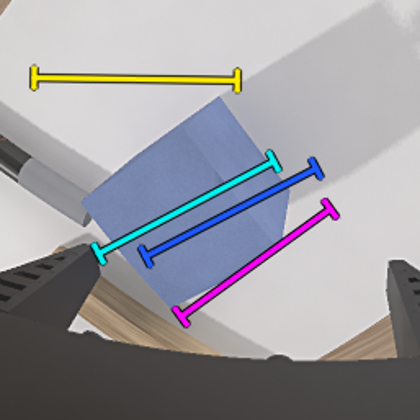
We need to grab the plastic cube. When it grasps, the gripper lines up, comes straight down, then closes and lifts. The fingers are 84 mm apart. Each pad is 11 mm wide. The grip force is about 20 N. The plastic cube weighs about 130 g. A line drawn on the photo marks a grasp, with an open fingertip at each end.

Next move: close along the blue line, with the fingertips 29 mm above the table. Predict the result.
It's held firmly, and lifts cleanly.
